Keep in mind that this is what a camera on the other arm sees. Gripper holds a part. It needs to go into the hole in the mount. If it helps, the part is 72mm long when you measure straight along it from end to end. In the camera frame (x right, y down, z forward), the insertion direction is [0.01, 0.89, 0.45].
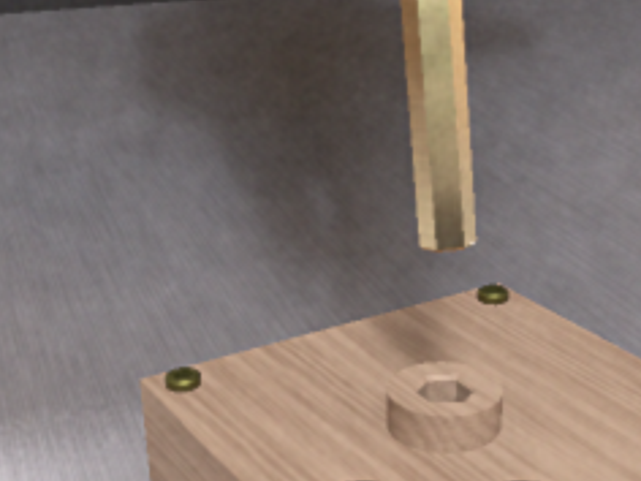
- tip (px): (448, 246)
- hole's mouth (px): (444, 388)
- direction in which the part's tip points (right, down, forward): [0.09, 0.95, 0.30]
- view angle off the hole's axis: 62°
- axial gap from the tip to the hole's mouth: 24.0 mm
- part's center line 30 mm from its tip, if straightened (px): (453, 29)
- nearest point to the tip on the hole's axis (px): (448, 240)
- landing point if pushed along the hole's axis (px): (444, 396)

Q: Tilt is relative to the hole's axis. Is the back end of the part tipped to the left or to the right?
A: left

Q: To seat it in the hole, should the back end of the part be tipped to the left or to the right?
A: right

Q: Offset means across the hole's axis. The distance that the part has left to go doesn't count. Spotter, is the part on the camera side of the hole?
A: Yes

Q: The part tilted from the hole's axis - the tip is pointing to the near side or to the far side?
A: near side

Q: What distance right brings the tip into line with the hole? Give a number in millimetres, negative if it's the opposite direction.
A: 0.0
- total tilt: 10°
